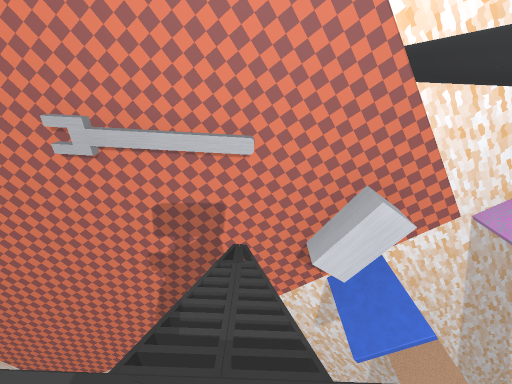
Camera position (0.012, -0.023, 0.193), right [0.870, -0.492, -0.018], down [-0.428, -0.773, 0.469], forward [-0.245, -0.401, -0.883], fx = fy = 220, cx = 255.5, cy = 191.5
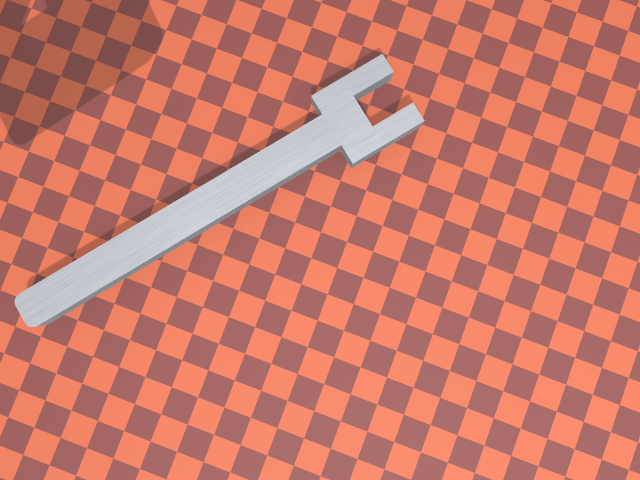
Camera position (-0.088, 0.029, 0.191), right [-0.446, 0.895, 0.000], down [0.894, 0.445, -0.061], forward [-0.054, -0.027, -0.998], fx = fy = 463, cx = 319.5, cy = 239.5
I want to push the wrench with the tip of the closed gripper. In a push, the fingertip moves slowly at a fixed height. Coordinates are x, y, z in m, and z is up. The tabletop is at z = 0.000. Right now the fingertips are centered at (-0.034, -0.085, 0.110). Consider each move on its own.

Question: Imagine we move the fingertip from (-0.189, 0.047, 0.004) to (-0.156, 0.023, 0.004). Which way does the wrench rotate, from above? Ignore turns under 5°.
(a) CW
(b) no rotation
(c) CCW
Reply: b

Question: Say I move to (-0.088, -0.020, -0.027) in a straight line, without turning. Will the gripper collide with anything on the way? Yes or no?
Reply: Yes

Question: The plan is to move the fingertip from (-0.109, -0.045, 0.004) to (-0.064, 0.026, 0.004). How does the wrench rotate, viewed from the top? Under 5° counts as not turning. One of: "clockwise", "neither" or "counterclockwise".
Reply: counterclockwise
